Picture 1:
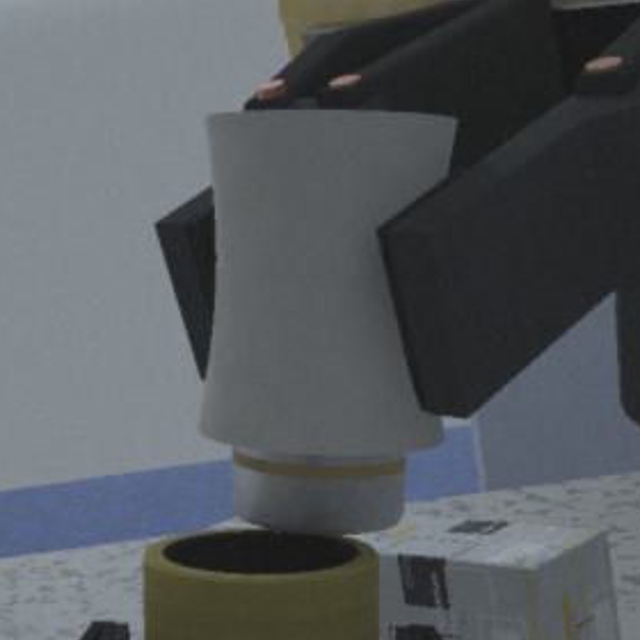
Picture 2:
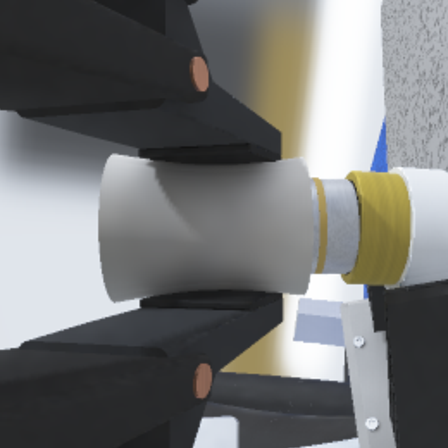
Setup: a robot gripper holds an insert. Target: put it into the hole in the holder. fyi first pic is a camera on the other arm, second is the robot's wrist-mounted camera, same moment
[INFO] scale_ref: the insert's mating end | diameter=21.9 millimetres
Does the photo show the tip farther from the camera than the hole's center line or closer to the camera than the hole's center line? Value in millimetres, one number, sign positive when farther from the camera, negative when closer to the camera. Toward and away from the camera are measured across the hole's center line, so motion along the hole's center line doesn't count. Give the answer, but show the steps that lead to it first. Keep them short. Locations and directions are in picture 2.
Picture 2: tip at [347, 226], hole at [347, 227]
Picture 1: tip at [317, 515], hole at [260, 551]
Let g be the gap along the axis, d the offset away from picture 2's camera, and s the offset downward in picture 2
s ≈ -0.3 mm
In picture 2 it looks -0.1 mm out along the axis: 0.97 g + 0.23 d = -0.1
In picture 1 it looks 7.3 mm across the axis (right is positive): -0.66 d + 0.75 s = 7.3
Solving: g = 2.6 mm, d = -11.4 mm
Answer: -11.4
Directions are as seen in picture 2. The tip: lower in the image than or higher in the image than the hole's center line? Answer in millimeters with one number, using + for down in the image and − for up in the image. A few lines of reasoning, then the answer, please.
Tip at [347, 226], hole at [347, 227]
Gap along the axis ≈ 2.7 mm
Pushed straight in, it lands at [358, 226]
Its miss has a component of 1.3 px up in the image
Scale that way ≈ 4.13 px/mm
Offset = 1.3 / 4.13 = 0.3 mm
Answer: -0.3
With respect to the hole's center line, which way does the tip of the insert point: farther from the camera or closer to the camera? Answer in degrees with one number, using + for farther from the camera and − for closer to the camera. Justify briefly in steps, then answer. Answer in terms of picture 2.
If it were straight, the insert would be seen about 76° from end-on
It's seen about 76° from end-on
Its rear end leans 76 - 76 = 0°
Answer: 0
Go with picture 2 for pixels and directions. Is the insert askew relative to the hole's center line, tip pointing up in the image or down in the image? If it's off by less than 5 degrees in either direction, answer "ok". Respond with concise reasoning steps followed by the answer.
Tip at [347, 226]
50 mm back along its center line: [117, 228]
If it were straight, that would be at [117, 216]
The difference has a component of 11.9 px down in the image
At about 4.73 px/mm, that's 11.9 / 4.73 = 2.5 mm
Its rear end leans asin(2.5 / 50) = 3° that way, so its tip points up in the image
Answer: ok
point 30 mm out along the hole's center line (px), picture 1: [257, 304]
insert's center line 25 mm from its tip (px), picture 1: [323, 320]
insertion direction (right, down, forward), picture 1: [0.01, 1.00, 0.05]
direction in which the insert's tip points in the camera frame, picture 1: [-0.02, 1.00, 0.08]
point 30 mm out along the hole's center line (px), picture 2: [226, 222]
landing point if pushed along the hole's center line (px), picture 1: [317, 535]
